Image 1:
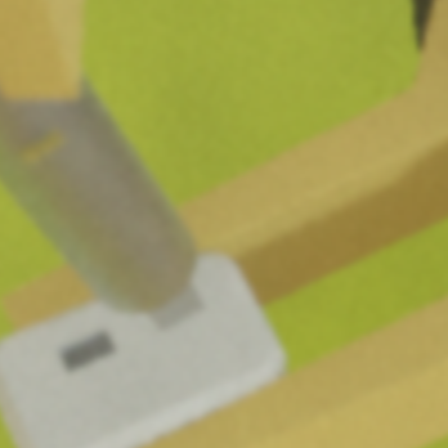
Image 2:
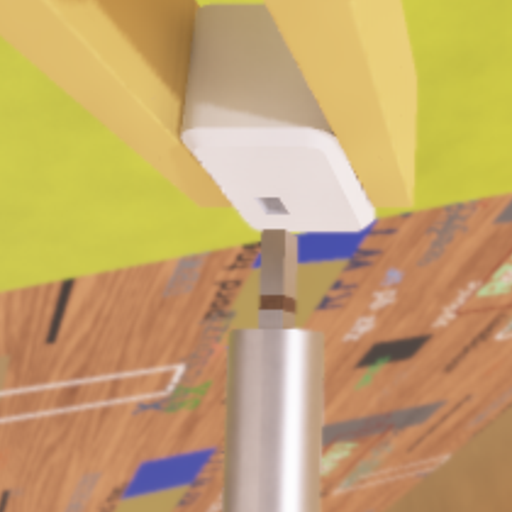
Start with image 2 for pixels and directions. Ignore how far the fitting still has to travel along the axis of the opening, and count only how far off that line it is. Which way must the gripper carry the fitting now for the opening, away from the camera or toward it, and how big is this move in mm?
Away from the camera, 9.5 mm.
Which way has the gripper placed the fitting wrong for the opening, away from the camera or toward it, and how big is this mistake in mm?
Toward the camera, 9.5 mm.
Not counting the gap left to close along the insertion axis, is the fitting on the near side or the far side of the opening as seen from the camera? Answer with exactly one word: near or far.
near
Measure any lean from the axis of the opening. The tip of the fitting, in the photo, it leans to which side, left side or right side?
left
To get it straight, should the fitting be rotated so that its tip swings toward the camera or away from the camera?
Away from the camera
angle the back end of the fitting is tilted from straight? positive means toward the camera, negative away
-11°
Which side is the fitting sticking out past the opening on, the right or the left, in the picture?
right
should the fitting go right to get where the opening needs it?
no
